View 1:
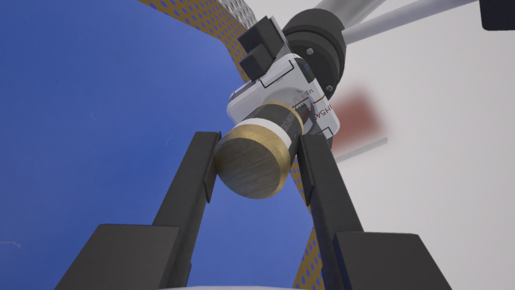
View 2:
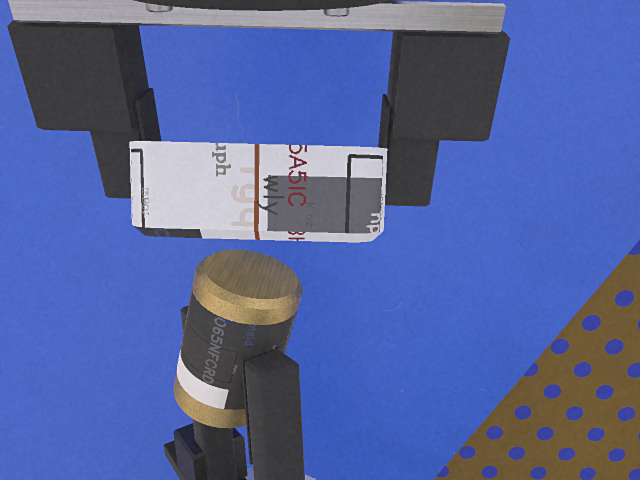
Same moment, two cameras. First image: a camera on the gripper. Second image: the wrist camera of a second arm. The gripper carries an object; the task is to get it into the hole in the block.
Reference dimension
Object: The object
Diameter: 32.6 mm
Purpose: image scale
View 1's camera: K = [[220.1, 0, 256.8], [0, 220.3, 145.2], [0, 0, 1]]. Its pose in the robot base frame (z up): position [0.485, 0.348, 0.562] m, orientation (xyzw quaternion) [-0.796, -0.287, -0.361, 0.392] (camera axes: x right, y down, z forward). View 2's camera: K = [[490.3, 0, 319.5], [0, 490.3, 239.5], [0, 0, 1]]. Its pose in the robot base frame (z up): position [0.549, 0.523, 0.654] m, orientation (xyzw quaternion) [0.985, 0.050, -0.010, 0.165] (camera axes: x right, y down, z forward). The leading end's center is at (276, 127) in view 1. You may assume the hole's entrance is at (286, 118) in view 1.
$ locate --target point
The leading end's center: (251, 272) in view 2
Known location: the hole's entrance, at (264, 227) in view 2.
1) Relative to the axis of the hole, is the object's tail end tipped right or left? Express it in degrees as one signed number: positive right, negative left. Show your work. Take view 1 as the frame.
Leading end at (276, 127)
30 mm back along its center line: (260, 150)
If it were straight, that would be at (282, 154)
The difference has a component of 19.8 px left
At about 2.1 px/mm, that's 19.8 / 2.1 = 9.4 mm
Its tail end leans asin(9.4 / 30) = 18° that way, so its leading end points right
Answer: -18
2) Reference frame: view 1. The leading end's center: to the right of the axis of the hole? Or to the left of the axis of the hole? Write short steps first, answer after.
Leading end at (276, 127), hole at (286, 118)
Gap along the axis ≈ 14.6 mm
Pushed straight in, it lands at (274, 118)
Its miss has a component of 12.1 px left
Scale that way ≈ 1.55 px/mm
Offset = 12.1 / 1.55 = 7.8 mm
Answer: Left
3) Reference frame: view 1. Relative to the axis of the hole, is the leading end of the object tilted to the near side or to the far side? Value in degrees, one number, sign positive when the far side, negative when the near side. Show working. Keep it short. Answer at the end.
Leading end at (276, 127)
30 mm back along its center line: (260, 150)
If it were straight, that would be at (282, 154)
The difference has a component of 8.4 px to the near side
At about 1.8 px/mm, that's 8.4 / 1.8 = 4.7 mm
Its tail end leans asin(4.7 / 30) = 9° that way, so its leading end points to the far side
Answer: +9
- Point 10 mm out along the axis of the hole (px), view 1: (288, 124)
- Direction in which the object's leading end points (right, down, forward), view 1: [0.33, -0.42, 0.85]
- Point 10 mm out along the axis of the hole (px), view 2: (264, 261)
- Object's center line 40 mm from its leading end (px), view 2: (227, 376)
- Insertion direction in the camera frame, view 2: [0.03, -0.99, -0.14]
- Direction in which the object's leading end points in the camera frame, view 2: [0.26, -0.88, -0.39]
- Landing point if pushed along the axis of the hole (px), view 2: (252, 223)
